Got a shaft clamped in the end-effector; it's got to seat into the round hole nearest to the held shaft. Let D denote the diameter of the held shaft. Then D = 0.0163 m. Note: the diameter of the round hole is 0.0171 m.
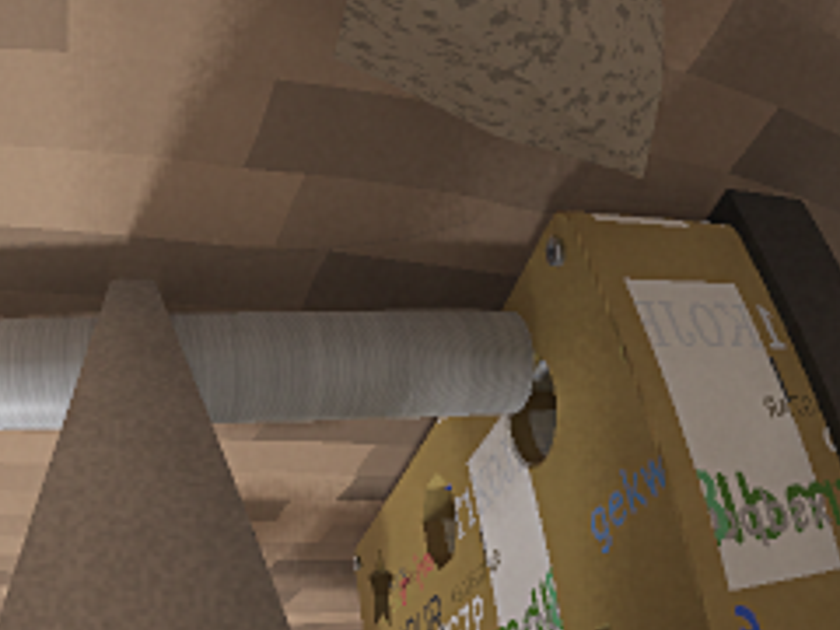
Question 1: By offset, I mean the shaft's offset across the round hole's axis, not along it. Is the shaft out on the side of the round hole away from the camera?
Yes
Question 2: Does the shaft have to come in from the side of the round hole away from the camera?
Yes
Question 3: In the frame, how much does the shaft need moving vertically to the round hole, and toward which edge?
7.3 mm, toward the bottom edge
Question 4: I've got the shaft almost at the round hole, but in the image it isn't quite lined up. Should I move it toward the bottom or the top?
bottom
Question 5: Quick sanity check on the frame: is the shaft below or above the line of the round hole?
Above
